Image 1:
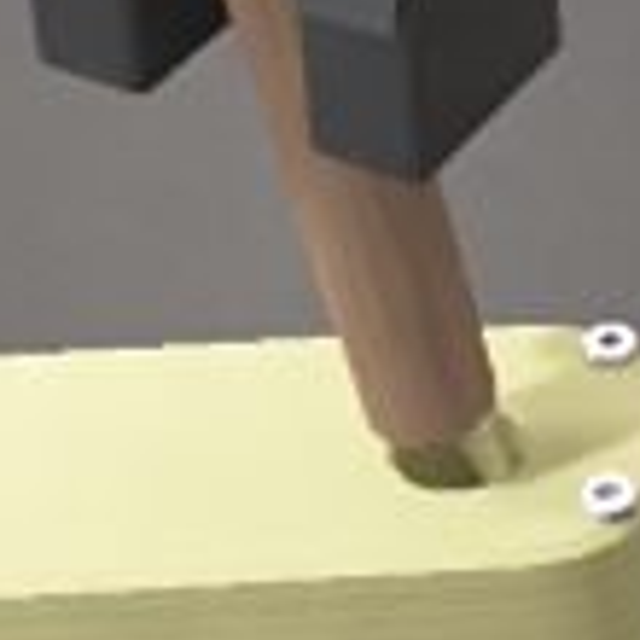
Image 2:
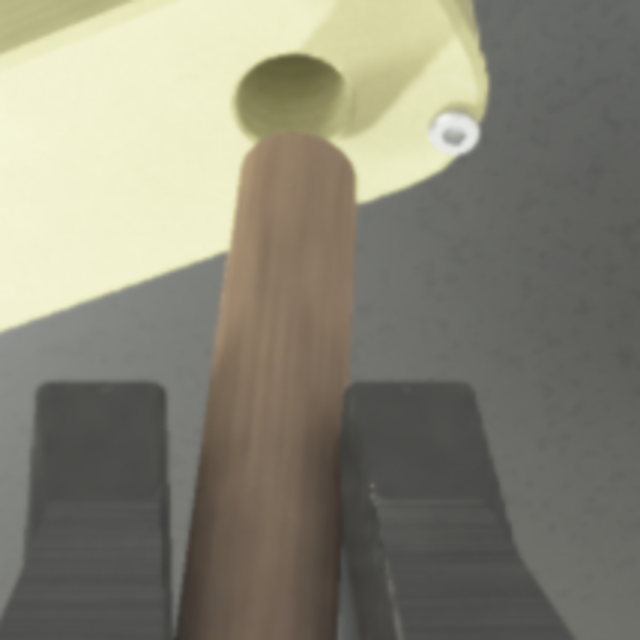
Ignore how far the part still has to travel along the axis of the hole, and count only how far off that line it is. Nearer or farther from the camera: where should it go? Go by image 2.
nearer
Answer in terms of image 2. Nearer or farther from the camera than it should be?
farther
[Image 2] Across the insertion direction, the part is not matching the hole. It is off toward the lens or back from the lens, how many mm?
Back from the lens, 3 mm.
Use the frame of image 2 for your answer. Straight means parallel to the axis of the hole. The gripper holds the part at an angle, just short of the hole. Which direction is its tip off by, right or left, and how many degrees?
Right, 5 degrees
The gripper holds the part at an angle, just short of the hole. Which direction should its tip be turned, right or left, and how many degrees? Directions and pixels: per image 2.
Left, 5 degrees
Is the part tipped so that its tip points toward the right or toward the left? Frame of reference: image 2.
Its tip points toward the right.
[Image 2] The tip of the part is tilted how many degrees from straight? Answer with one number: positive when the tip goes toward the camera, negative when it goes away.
+3°
